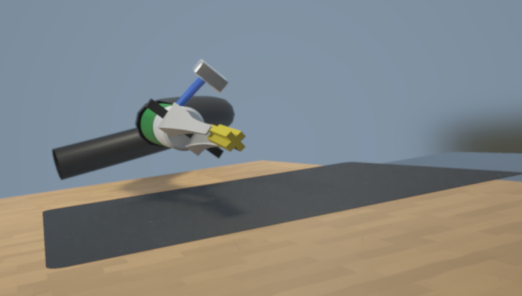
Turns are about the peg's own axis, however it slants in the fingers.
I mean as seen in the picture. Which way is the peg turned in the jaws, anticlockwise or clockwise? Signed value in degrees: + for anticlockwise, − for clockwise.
-10

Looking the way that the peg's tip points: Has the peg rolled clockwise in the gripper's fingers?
No
